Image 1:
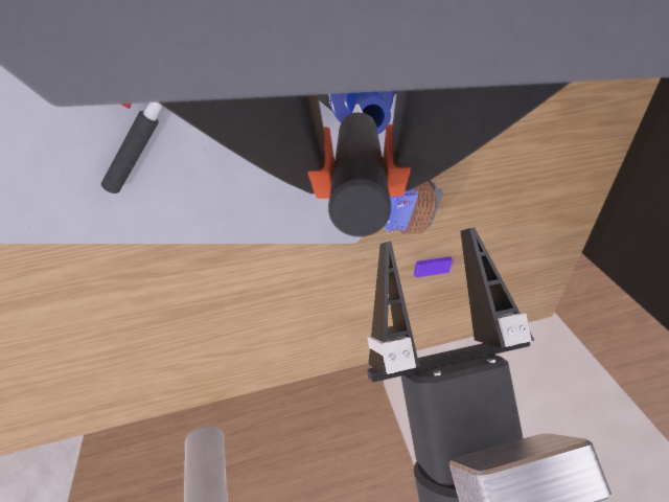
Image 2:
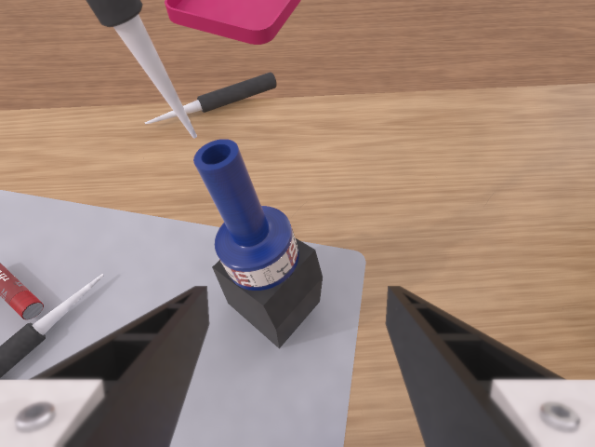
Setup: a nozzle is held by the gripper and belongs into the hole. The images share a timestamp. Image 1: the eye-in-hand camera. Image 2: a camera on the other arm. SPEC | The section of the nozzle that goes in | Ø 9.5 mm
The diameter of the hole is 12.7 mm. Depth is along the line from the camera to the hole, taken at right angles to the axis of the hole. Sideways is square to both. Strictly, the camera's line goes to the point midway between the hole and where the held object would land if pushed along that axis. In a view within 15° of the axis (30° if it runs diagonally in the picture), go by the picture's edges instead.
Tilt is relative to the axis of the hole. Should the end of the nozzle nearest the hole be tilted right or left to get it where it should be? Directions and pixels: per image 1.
left
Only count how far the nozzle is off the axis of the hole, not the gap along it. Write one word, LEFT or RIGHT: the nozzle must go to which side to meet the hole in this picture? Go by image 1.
RIGHT
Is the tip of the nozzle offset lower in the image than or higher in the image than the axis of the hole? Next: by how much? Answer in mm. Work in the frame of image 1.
Higher, 6.6 mm
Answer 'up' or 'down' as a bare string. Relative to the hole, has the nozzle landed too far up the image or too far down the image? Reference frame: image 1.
up
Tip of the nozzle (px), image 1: [357, 105]
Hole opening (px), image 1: [372, 116]
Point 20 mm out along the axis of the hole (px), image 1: [377, 126]
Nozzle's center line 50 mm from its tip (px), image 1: [357, 130]
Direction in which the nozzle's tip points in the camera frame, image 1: [0.05, -0.51, 0.86]
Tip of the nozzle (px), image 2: [195, 136]
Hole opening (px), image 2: [215, 154]
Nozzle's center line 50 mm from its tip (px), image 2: [125, 19]
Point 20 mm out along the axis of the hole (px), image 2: [197, 113]
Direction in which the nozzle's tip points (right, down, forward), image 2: [0.28, 0.62, 0.73]
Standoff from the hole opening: 5.2 mm
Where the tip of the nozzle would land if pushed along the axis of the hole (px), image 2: [199, 146]
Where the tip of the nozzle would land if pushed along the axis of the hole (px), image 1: [356, 103]
